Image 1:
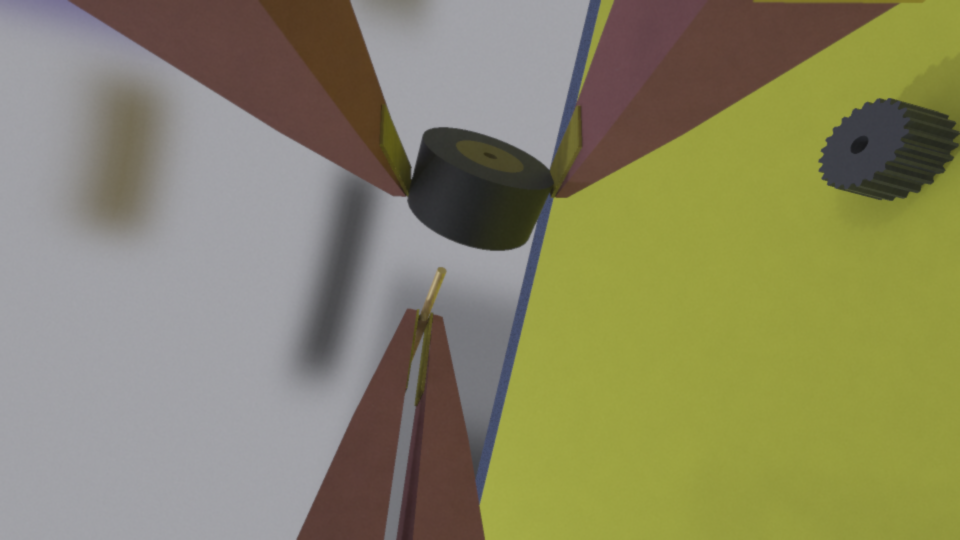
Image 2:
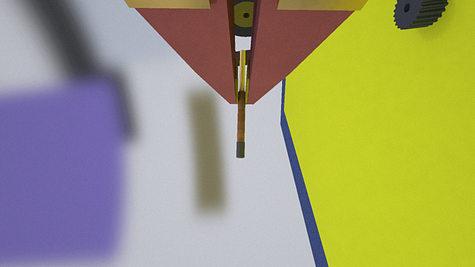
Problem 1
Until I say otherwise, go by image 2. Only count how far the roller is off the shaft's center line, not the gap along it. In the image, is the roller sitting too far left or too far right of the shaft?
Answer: Right
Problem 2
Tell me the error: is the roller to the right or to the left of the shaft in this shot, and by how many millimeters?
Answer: To the right, 2.0 millimeters
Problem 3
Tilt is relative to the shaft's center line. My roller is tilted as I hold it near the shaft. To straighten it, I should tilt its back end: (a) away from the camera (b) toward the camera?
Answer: b
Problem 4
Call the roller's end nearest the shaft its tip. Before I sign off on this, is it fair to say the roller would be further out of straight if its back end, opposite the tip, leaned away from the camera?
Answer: Yes
